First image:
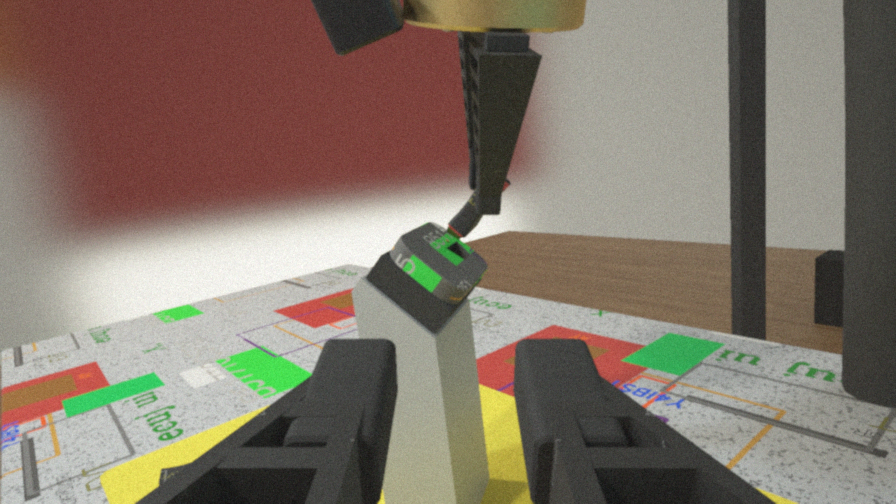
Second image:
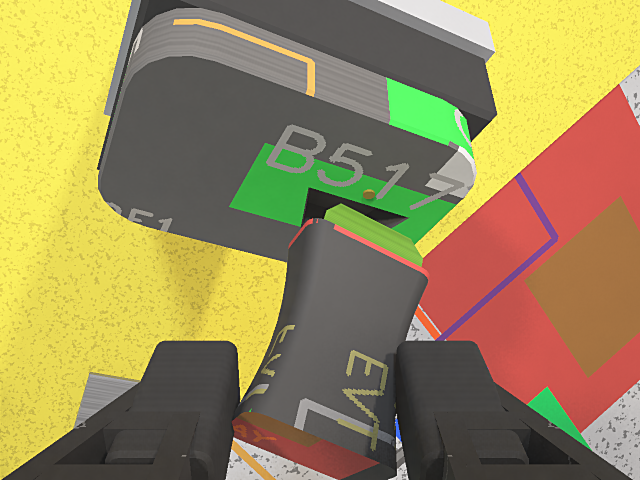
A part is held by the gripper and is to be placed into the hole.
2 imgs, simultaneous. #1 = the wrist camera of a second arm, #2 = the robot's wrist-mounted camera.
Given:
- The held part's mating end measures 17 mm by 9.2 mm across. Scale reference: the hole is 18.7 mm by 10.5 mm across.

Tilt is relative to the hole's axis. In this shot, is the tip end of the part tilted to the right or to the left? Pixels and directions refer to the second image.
It's tilted to the right.
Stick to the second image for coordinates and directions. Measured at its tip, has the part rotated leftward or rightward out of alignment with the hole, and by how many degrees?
Rightward, 13.7°
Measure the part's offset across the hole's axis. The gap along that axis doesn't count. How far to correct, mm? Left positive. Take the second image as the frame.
3.4 mm
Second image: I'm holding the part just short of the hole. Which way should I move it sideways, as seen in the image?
Left.
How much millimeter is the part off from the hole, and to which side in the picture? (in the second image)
3.4 mm to the right
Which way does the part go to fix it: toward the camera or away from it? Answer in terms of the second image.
Away from the camera, 6.0 mm.
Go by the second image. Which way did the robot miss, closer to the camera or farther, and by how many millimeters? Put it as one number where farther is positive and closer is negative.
-6.0 mm
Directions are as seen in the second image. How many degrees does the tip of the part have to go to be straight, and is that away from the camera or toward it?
4.0°, toward the camera
